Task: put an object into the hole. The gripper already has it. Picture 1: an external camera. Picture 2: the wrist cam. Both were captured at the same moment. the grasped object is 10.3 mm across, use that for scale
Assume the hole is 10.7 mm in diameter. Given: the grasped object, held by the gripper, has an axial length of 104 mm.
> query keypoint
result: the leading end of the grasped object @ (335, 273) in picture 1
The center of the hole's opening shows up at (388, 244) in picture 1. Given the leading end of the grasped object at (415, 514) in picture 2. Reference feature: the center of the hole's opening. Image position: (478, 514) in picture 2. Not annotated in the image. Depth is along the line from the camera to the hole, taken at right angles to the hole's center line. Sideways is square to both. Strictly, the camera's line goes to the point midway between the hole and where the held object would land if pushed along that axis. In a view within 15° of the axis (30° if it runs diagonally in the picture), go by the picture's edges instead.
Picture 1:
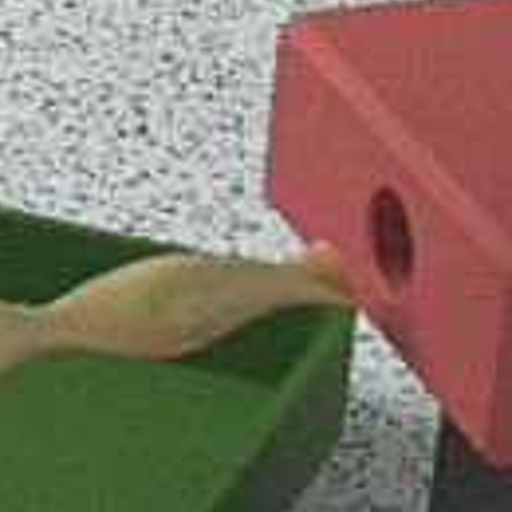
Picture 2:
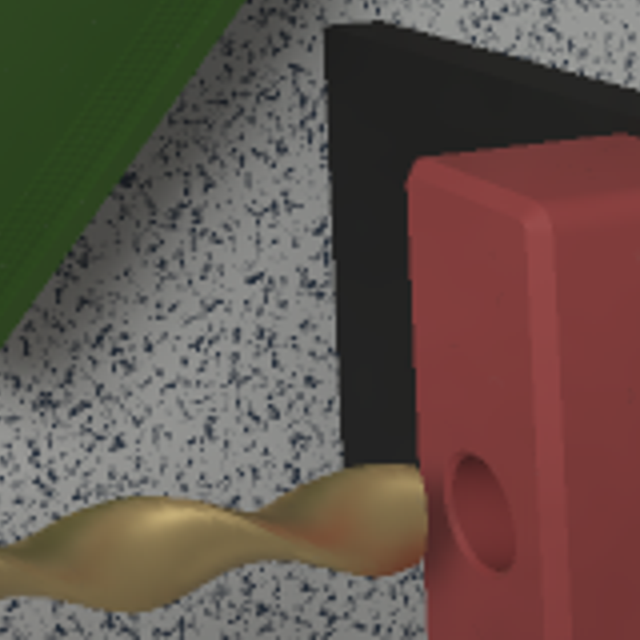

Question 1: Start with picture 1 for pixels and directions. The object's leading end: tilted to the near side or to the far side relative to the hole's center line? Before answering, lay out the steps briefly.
If it were straight, the object would be seen about 67° from end-on
It's seen about 69° from end-on
Its back end leans 69 - 67 = 2° to the far side, so its leading end points to the near side
=> near side
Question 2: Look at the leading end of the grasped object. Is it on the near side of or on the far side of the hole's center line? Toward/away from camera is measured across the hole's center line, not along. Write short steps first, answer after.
Picture 1: leading end at (335, 273), hole at (388, 244)
Picture 2: leading end at (415, 514), hole at (478, 514)
Let g be the gap along the axis, d the offset away from picture 1's camera, and s the offset downward in picture 1
s ≈ 2.3 mm
In picture 1 it looks 5.6 mm out along the axis: 0.92 g + 0.4 d = 5.6
In picture 2 it looks -1.0 mm across the axis (down is positive): -1.0 d + 0.05 s = -1.0
Solving: g = 5.6 mm, d = 1.1 mm
=> far side
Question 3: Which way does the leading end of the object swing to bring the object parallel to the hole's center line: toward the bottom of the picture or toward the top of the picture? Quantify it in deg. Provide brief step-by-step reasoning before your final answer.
Leading end at (335, 273)
30 mm back along its center line: (58, 327)
If it were straight, that would be at (59, 310)
The difference has a component of 16.8 px toward the bottom of the picture
At about 9.86 px/mm, that's 16.8 / 9.86 = 1.7 mm
Its back end leans asin(1.7 / 30) = 3° that way, so its leading end points toward the top of the picture
=> down, 3°
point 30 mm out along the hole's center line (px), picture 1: (113, 280)
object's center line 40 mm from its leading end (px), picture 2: (41, 566)
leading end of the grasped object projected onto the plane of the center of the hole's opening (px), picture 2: (463, 505)
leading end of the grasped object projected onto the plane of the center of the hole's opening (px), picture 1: (386, 266)
